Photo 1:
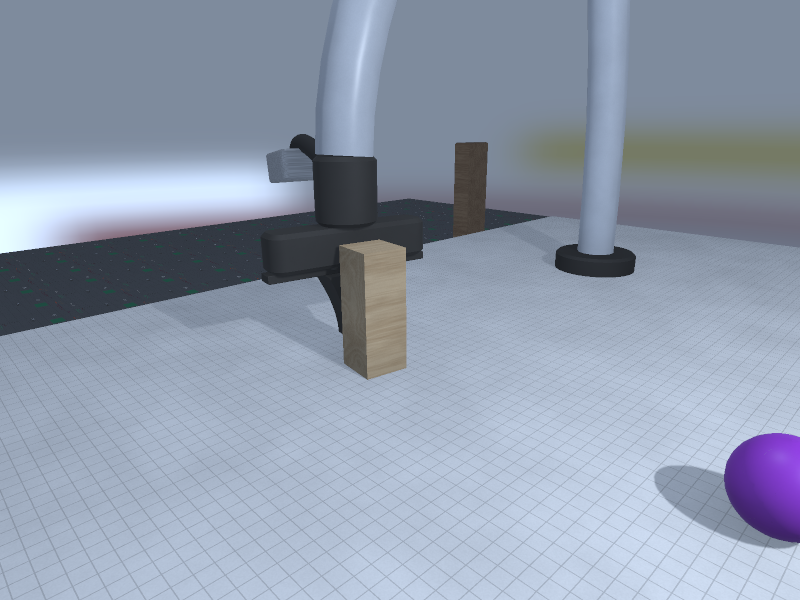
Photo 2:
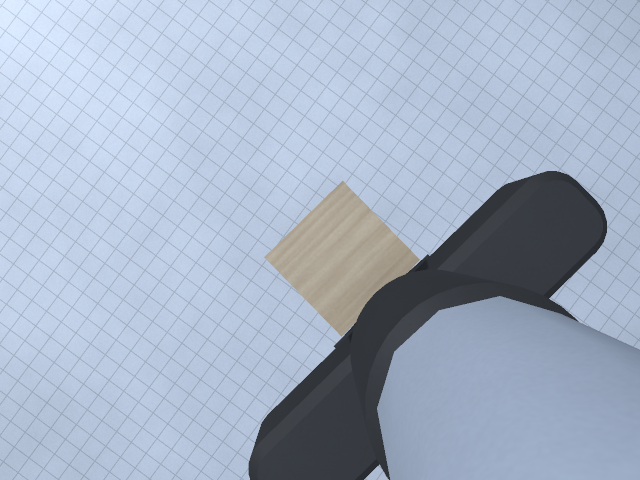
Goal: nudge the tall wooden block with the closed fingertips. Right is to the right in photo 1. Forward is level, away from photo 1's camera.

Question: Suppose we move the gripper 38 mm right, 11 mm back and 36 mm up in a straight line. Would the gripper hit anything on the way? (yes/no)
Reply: yes
